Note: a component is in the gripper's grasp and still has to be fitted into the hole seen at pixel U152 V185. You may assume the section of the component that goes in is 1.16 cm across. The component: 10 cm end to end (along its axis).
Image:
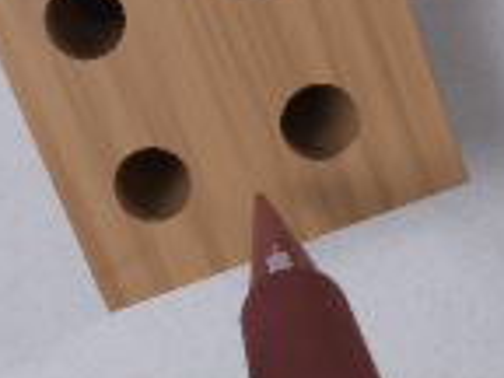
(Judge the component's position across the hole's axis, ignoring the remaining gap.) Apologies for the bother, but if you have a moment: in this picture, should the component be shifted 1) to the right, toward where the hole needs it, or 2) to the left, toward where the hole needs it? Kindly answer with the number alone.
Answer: 2
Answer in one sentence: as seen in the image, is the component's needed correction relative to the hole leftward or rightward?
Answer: Its needed correction is leftward.
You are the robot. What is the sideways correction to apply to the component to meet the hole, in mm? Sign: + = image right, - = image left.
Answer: -18.4 mm
